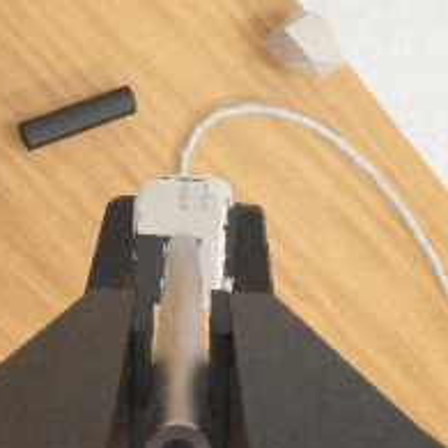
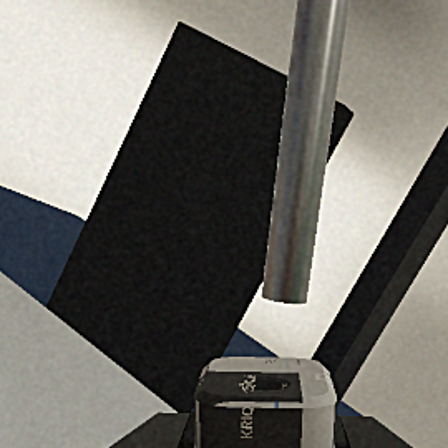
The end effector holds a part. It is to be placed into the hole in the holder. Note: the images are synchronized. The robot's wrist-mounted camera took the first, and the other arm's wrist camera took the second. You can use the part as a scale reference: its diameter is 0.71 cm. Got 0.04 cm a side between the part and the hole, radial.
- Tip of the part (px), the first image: (183, 249)
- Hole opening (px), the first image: (174, 269)
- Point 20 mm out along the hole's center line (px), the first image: (163, 280)
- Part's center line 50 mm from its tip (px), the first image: (182, 290)
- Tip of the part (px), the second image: (284, 299)
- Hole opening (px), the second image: (263, 383)
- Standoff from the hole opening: 12 mm
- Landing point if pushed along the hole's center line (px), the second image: (282, 374)
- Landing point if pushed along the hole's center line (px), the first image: (189, 243)
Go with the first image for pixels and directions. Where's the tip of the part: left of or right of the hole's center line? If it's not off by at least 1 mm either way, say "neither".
Right
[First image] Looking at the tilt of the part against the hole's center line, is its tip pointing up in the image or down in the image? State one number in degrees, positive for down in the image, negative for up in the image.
-2
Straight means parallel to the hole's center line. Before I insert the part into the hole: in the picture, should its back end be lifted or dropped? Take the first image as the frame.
Lifted
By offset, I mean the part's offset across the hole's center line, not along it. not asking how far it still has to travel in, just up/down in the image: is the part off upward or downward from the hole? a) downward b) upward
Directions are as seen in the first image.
b
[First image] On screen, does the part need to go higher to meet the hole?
No
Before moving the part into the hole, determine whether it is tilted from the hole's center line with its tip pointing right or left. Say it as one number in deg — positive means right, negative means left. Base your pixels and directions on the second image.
-6
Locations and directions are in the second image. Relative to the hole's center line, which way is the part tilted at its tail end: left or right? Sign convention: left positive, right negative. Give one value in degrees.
-6
